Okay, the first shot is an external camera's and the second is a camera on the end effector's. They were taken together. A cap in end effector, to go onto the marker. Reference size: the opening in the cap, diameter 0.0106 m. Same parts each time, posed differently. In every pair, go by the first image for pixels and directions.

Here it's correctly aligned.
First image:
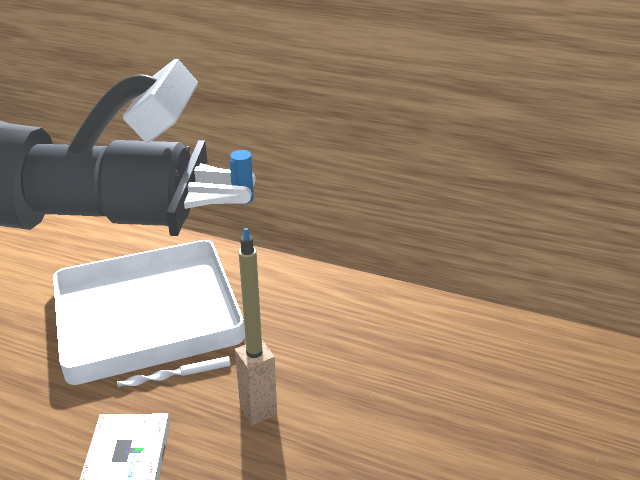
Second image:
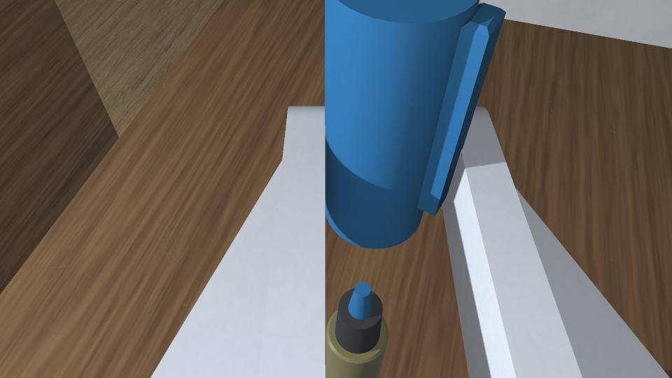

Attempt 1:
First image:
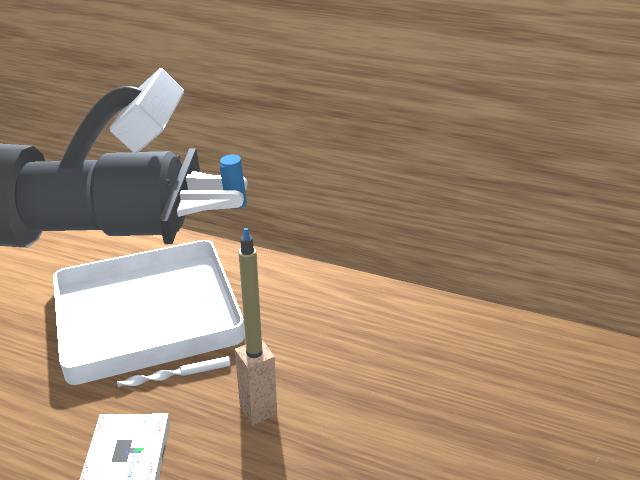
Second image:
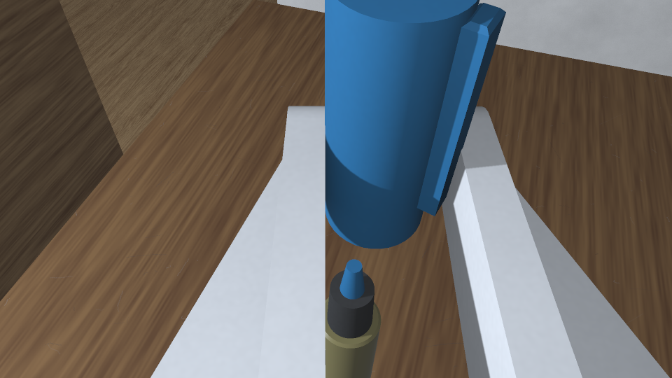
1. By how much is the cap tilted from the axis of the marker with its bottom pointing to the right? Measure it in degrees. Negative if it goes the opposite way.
3

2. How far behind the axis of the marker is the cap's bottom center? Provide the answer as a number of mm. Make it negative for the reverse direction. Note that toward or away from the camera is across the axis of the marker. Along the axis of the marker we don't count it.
-1
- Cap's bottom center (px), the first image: [237, 203]

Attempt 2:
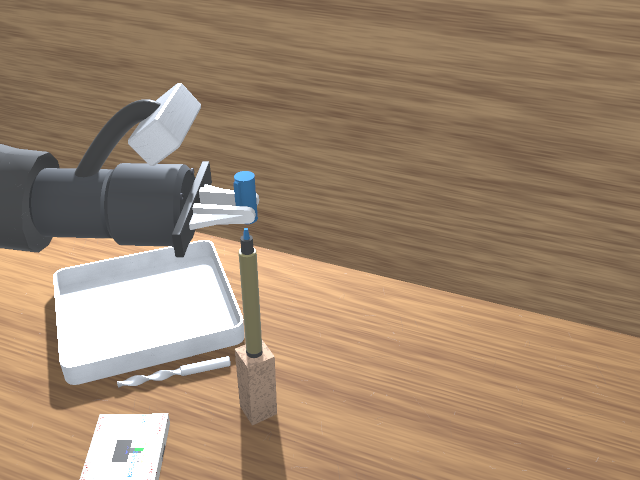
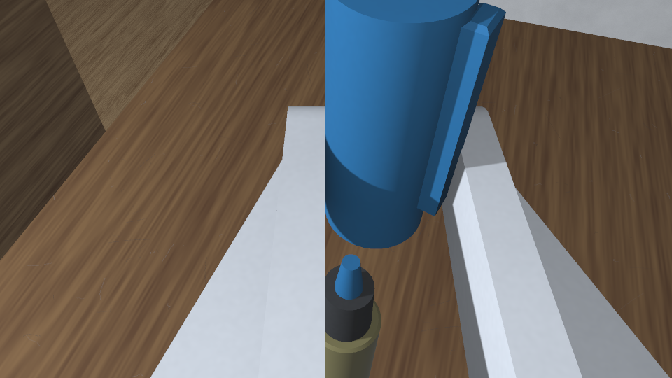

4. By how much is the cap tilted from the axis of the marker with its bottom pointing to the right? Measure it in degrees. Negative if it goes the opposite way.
1

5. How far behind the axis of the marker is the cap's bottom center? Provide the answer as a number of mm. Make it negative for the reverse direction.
-3
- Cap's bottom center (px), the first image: [248, 219]

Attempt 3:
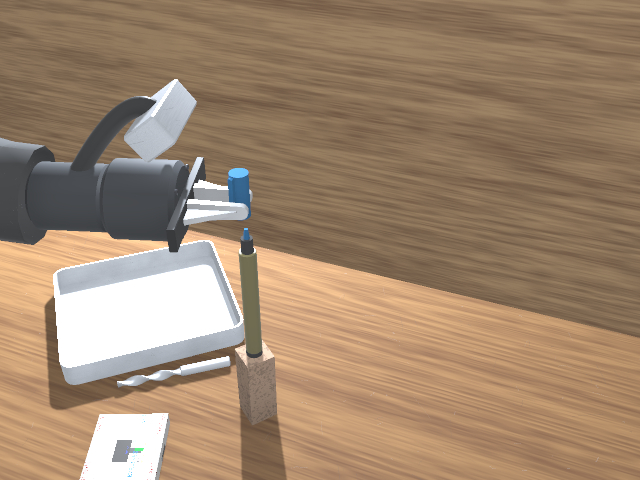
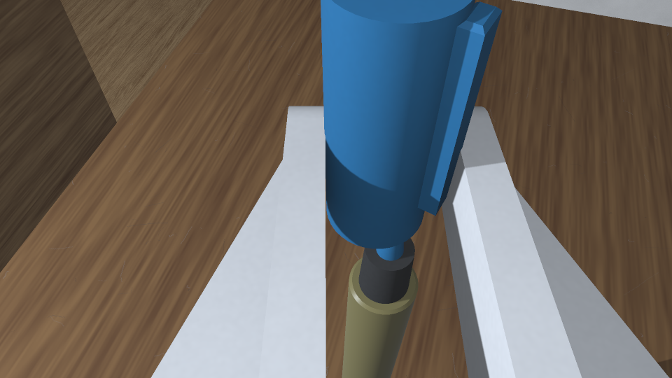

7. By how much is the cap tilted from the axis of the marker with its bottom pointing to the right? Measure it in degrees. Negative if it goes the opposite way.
0

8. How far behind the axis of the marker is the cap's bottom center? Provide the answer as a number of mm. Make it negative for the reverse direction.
5
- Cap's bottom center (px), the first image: [241, 215]

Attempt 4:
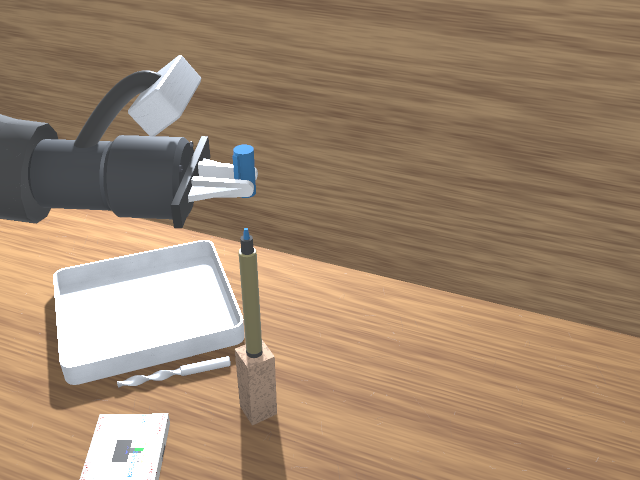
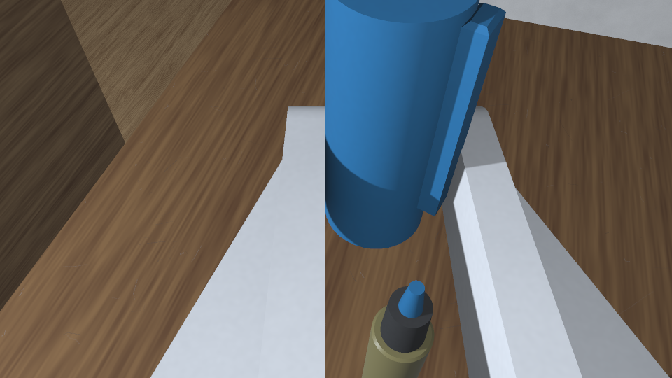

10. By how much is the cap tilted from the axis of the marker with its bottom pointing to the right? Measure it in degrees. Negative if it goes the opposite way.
0

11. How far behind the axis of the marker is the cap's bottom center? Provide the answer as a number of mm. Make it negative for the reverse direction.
10
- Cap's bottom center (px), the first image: [246, 193]
